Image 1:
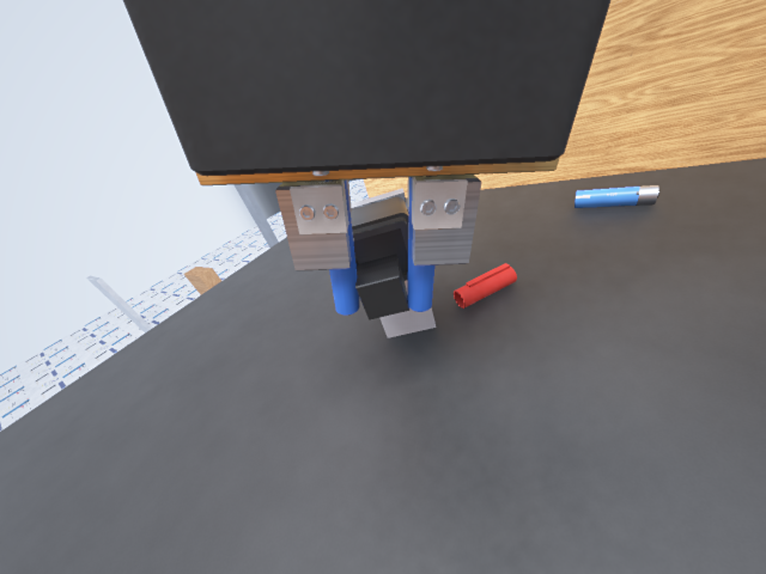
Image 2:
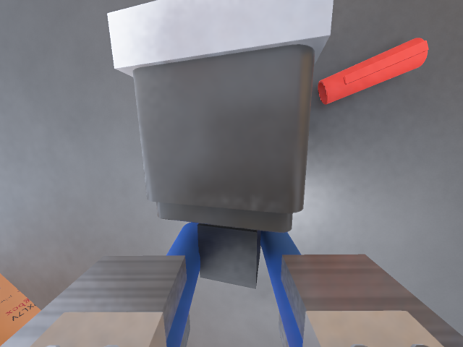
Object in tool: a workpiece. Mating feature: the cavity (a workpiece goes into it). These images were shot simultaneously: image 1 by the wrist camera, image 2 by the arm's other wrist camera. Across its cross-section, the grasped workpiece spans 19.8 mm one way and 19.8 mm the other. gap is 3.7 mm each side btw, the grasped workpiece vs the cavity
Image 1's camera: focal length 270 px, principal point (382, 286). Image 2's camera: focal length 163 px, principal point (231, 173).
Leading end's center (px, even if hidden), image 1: (382, 275)
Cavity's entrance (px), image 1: (381, 258)
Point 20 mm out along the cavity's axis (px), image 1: (382, 279)
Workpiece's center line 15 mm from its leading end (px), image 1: (383, 291)
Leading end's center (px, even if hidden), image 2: (233, 214)
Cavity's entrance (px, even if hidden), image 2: (232, 201)
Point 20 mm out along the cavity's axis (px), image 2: (233, 254)
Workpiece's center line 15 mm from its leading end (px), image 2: (233, 249)
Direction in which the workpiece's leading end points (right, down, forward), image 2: [-0.01, -0.98, -0.18]
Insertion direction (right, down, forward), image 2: [-0.01, -0.98, -0.18]
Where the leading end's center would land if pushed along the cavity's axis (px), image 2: (232, 195)
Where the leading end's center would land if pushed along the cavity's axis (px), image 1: (382, 268)
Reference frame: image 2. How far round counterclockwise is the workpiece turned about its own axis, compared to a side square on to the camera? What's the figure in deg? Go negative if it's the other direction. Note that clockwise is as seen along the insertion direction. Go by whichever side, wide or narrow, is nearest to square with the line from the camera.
13.9
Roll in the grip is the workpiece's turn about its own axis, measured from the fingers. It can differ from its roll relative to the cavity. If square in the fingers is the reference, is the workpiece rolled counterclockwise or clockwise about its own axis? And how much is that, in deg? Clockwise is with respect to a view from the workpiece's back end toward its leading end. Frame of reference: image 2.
Counterclockwise, 14.0°
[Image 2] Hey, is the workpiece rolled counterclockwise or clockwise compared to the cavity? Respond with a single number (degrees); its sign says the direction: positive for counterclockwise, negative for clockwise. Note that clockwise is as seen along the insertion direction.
0.0
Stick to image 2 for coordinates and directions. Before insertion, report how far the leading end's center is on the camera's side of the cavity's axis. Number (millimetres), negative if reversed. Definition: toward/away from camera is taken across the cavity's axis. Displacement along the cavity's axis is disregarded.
-6
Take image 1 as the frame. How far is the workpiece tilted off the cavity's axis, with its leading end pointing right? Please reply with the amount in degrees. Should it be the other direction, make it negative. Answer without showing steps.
0.1
